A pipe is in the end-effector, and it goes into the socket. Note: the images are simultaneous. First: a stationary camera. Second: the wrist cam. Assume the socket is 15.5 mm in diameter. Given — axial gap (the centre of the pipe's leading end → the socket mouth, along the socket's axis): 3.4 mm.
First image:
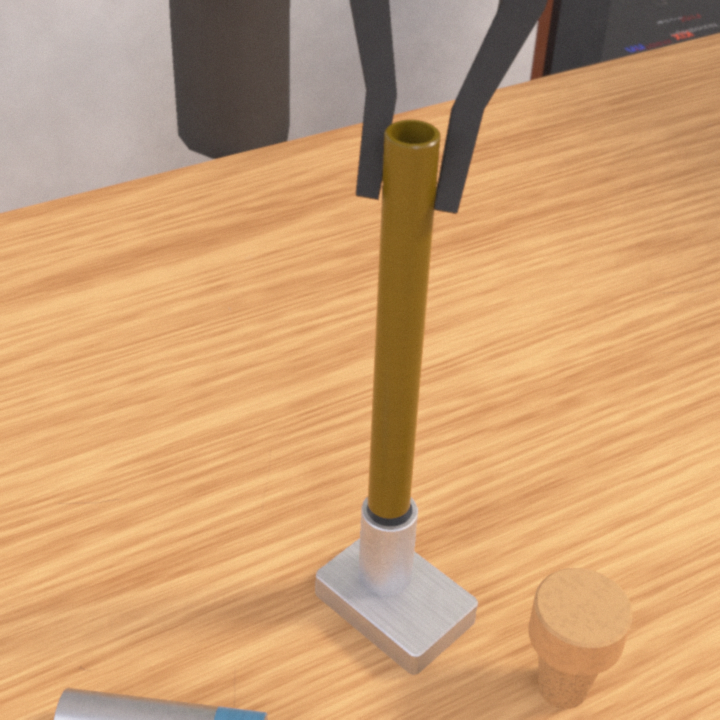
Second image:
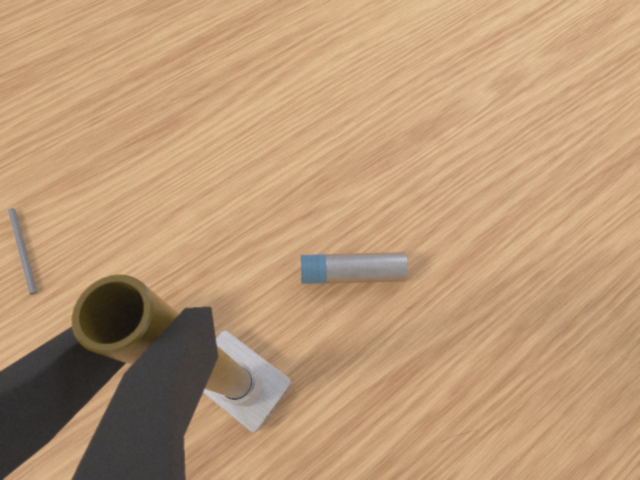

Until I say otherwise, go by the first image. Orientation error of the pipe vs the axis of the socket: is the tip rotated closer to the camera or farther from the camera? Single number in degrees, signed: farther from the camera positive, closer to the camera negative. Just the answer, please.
0

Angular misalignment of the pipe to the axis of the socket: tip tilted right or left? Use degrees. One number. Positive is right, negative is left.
0
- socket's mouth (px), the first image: (389, 509)
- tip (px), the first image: (388, 502)
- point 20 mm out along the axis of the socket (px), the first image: (392, 467)
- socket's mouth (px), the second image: (235, 382)
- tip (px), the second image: (235, 382)
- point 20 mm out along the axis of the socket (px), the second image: (228, 378)
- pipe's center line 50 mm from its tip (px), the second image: (214, 369)
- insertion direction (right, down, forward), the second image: [-0.02, 0.39, 0.92]
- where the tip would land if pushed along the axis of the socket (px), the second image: (236, 382)
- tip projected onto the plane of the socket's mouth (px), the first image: (388, 508)
